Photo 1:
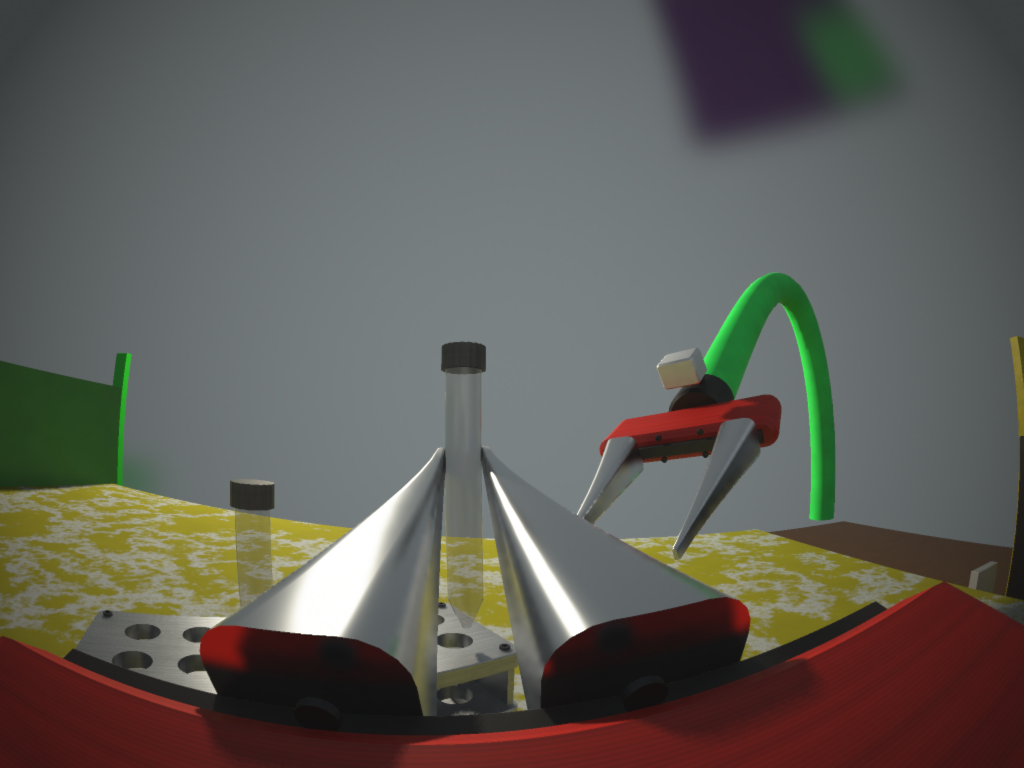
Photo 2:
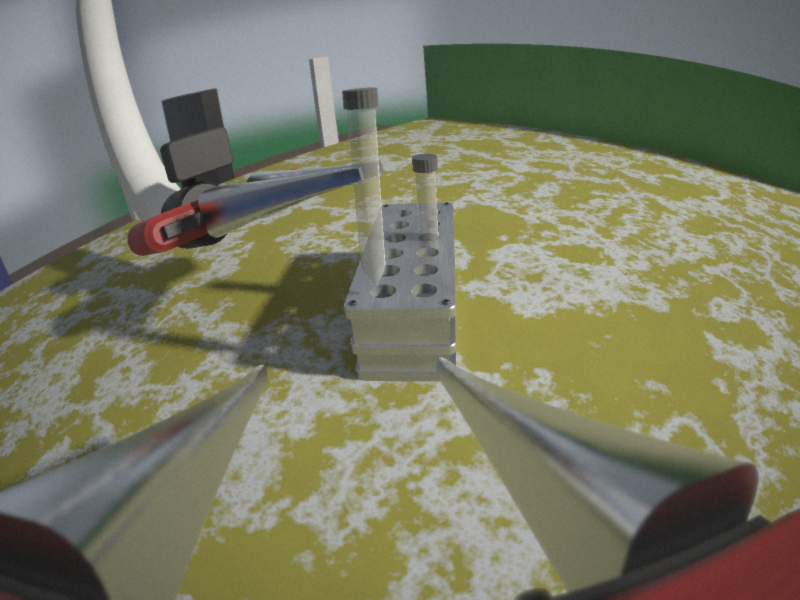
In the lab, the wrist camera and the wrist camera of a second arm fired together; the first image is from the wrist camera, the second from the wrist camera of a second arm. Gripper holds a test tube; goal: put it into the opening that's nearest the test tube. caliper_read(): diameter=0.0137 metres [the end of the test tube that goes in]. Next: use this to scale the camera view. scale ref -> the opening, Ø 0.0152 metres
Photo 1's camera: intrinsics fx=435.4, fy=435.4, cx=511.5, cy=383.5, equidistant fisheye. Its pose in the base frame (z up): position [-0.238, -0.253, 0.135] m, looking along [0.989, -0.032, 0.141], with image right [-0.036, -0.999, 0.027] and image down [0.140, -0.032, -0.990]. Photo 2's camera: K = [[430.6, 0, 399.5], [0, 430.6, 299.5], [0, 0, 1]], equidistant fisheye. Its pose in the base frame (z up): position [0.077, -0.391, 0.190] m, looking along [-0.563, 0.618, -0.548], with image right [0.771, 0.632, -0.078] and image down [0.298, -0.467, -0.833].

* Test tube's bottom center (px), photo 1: [466, 627]
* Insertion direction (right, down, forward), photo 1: [-0.03, 0.99, -0.14]

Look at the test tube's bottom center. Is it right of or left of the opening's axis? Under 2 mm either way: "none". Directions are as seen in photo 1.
Right

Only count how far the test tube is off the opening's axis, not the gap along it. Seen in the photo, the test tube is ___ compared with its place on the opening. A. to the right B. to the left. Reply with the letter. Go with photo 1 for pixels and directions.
A
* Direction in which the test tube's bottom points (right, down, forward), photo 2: [0.05, 0.85, 0.53]
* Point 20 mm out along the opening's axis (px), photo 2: [379, 261]
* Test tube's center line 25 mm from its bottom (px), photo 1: [464, 567]
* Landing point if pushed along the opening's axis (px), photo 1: [466, 642]

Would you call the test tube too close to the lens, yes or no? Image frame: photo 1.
Yes

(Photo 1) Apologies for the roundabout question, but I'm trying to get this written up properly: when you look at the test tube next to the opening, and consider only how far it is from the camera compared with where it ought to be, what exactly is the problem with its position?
It's too close to the camera

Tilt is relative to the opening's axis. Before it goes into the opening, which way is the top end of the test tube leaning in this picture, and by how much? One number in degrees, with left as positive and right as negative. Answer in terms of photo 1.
2°

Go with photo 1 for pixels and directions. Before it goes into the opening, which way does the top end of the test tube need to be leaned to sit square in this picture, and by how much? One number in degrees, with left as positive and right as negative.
-2°
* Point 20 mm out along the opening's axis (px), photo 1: [453, 595]
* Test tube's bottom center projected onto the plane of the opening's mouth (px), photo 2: [376, 294]
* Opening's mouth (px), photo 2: [383, 291]
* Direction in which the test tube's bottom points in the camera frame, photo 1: [0.01, 0.99, -0.15]
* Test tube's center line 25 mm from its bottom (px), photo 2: [371, 245]
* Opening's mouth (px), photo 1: [453, 640]
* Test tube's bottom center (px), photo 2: [374, 284]
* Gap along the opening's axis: 6.9 mm

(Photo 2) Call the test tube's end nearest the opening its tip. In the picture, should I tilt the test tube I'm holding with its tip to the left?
No

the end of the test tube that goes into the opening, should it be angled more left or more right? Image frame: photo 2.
right
